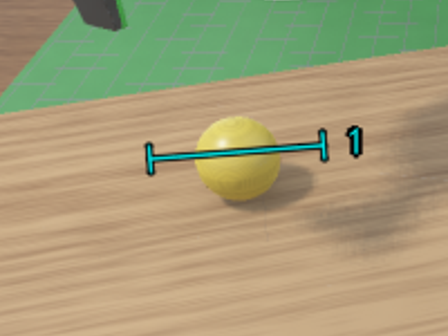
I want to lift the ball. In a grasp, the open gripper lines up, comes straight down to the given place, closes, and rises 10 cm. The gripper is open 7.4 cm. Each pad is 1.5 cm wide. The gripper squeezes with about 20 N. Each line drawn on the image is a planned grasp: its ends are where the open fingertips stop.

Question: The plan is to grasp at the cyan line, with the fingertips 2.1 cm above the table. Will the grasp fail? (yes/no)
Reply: no
